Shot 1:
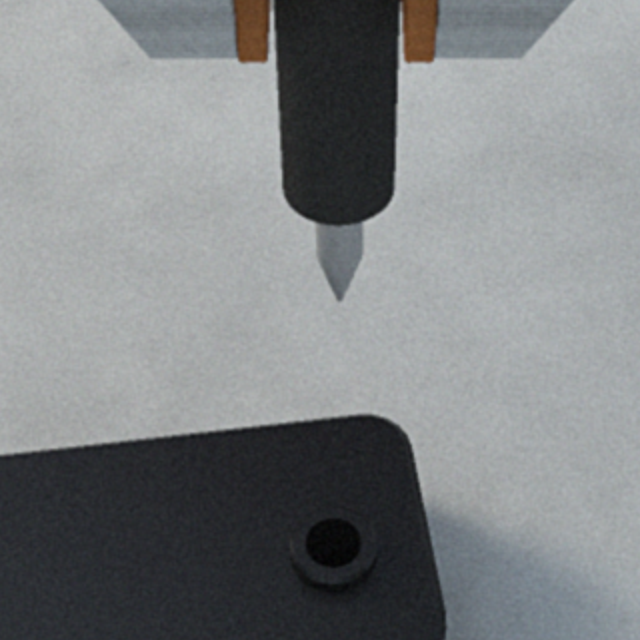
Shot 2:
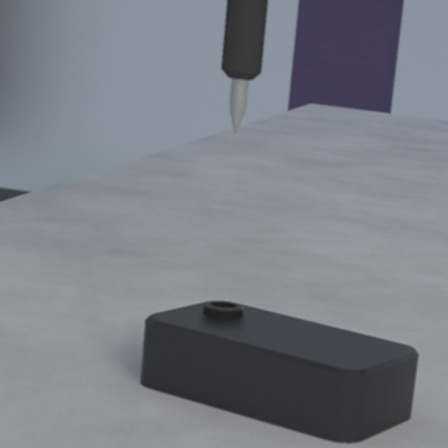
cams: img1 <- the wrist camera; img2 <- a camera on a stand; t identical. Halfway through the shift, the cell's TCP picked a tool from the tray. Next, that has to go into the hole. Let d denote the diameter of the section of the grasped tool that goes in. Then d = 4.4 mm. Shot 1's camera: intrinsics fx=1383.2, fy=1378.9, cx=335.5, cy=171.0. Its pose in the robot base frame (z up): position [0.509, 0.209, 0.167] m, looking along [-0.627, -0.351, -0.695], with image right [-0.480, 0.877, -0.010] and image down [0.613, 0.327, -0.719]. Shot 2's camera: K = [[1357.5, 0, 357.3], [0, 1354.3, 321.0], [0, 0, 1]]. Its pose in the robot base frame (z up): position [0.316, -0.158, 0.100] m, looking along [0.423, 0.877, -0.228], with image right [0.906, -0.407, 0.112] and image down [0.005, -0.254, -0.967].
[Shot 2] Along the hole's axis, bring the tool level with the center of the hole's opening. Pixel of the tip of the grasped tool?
[219, 304]

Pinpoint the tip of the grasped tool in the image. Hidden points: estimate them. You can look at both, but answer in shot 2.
[235, 133]

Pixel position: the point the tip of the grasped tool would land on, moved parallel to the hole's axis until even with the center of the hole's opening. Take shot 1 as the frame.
[342, 540]

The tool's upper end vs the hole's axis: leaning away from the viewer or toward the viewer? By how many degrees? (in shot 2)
0.1° away

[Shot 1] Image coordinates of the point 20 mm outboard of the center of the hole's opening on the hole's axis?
[331, 445]

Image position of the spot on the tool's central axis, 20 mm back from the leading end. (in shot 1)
[338, 150]

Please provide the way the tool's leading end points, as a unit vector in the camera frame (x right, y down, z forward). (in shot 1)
[0.01, 0.72, 0.70]

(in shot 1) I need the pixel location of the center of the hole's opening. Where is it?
[333, 542]

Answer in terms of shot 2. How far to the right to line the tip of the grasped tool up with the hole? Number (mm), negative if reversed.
1.0

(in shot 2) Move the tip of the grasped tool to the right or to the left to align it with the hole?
right

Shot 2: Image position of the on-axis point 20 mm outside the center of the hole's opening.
[230, 229]

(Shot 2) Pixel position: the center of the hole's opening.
[223, 305]

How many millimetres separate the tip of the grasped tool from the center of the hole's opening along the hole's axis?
44.3 mm

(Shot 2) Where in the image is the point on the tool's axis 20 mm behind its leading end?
[242, 53]

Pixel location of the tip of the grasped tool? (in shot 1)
[339, 299]

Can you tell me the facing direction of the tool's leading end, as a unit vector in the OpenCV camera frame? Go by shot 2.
[-0.11, 0.97, 0.23]
